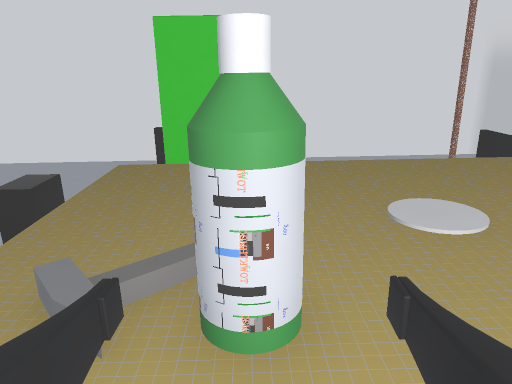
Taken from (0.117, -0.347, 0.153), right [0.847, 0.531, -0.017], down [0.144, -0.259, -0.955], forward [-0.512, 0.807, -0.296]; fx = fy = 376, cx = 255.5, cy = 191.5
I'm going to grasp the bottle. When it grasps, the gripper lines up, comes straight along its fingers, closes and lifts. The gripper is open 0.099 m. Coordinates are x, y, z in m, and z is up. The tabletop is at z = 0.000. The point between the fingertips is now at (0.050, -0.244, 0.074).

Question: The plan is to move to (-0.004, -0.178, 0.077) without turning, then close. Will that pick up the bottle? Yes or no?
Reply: Yes
